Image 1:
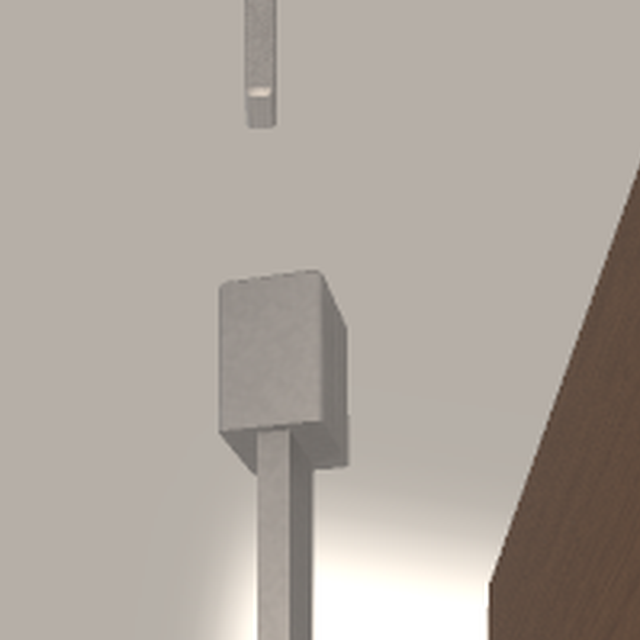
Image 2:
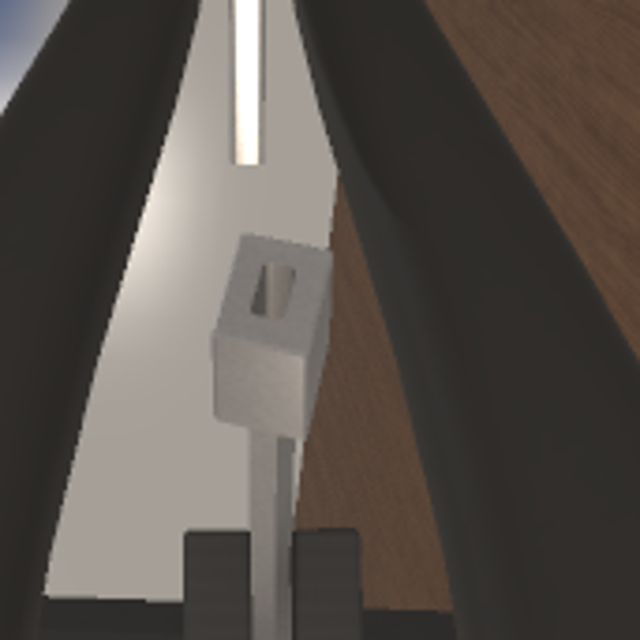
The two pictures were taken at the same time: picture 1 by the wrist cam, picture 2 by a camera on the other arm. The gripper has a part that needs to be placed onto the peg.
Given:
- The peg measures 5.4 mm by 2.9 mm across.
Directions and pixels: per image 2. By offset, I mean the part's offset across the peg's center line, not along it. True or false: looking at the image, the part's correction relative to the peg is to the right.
False
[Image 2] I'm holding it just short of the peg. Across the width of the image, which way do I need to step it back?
To the left.
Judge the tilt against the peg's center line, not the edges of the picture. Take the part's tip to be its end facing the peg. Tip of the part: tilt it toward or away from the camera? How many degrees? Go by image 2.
Away, 3°
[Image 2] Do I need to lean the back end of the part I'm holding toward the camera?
Yes.
